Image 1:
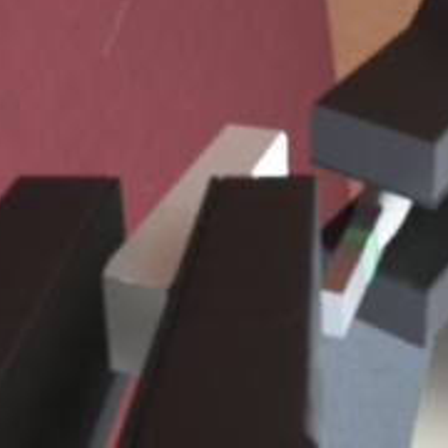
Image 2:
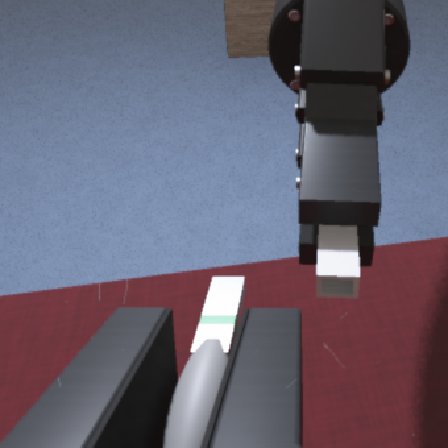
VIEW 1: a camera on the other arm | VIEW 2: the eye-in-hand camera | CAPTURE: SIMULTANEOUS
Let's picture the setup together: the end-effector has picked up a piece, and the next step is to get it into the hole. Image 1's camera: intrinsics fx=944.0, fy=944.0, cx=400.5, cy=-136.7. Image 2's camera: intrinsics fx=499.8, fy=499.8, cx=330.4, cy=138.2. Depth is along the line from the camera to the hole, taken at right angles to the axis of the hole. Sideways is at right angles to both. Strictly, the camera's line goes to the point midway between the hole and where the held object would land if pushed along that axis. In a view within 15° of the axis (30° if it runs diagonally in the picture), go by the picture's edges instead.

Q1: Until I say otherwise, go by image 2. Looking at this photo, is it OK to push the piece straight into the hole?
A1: Not yet. Roll the piece 3 degrees clockwise, as seen from its back end. Move the piece 25.6 mm right and 4.2 mm away from the camera. Then push it straight in.

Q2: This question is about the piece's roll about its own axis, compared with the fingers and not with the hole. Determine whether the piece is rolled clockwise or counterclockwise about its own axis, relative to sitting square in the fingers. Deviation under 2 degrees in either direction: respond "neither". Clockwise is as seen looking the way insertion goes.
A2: neither
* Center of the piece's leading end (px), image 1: [329, 313]
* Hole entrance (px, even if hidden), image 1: [257, 166]
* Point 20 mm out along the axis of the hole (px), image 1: [313, 91]
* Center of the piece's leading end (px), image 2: [229, 282]
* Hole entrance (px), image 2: [337, 286]
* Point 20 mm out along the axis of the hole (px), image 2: [338, 356]
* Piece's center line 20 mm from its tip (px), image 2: [210, 357]
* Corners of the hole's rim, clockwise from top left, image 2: [321, 279], [354, 280], [353, 294], [321, 293]
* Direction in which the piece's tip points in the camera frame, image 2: [0.01, -0.47, 0.88]
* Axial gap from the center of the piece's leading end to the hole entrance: 6.4 mm
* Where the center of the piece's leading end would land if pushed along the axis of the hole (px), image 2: [234, 263]
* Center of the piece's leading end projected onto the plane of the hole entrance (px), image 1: [313, 347]

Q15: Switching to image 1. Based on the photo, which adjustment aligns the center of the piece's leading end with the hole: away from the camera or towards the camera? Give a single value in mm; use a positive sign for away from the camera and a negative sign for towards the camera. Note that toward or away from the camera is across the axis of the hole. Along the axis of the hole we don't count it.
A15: -19.1

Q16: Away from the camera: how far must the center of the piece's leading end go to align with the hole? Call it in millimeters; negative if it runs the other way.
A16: -19.1
